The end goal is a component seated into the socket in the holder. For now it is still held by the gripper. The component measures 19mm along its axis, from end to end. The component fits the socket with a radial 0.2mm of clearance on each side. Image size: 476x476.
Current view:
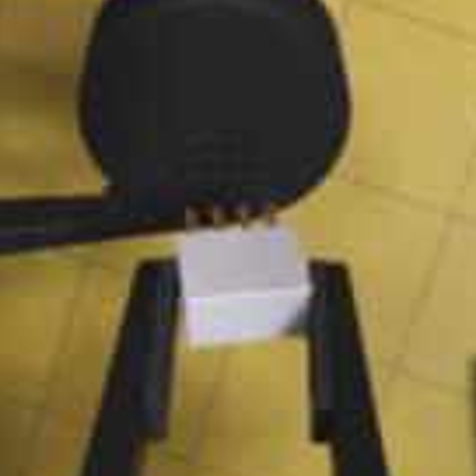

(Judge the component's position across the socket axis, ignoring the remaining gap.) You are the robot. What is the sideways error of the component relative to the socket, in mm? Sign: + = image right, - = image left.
+1.8 mm

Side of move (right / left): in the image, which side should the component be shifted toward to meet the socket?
Left

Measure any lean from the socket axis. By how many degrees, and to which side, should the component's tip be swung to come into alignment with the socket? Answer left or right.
6 degrees, right

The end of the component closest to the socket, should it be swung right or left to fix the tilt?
It should be swung right.

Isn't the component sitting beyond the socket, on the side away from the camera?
No

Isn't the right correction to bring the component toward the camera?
No
